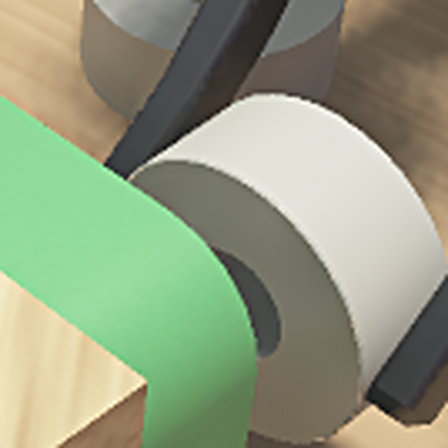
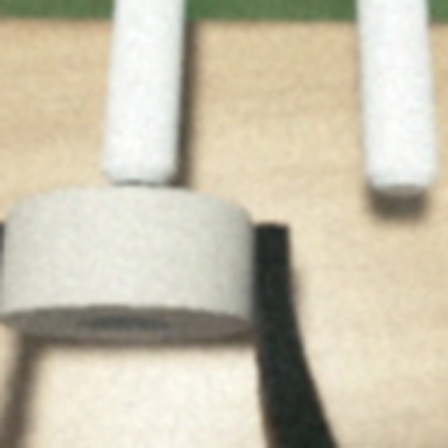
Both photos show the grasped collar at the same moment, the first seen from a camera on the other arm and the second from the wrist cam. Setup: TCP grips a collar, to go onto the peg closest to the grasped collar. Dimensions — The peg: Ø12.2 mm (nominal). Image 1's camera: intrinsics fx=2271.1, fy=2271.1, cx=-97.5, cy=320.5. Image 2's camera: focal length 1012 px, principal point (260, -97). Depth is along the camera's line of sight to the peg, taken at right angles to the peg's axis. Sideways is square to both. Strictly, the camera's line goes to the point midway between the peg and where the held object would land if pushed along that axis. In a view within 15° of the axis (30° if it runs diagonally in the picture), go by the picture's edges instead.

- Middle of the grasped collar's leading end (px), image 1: (232, 303)
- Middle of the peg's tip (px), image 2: (137, 185)
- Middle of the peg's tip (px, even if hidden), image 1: (193, 356)
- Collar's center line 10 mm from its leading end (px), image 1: (288, 262)
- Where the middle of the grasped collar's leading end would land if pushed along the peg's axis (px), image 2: (134, 179)
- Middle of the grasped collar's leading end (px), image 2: (131, 217)
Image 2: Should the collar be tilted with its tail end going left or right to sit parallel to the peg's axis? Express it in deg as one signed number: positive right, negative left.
-1
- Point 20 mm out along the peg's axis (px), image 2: (128, 315)
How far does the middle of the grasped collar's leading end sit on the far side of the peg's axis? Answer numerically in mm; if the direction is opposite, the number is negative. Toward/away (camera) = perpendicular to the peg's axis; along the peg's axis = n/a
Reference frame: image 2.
-4.5
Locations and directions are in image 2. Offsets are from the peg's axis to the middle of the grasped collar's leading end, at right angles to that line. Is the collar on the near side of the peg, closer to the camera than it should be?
Yes
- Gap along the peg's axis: 6.0 mm
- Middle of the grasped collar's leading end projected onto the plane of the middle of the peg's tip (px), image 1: (196, 328)
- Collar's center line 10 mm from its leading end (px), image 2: (127, 283)
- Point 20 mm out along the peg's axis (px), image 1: (307, 274)
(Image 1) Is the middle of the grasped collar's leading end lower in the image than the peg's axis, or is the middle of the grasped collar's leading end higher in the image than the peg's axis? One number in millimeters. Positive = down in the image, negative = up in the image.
-2.3
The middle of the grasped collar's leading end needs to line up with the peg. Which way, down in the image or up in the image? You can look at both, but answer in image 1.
Down
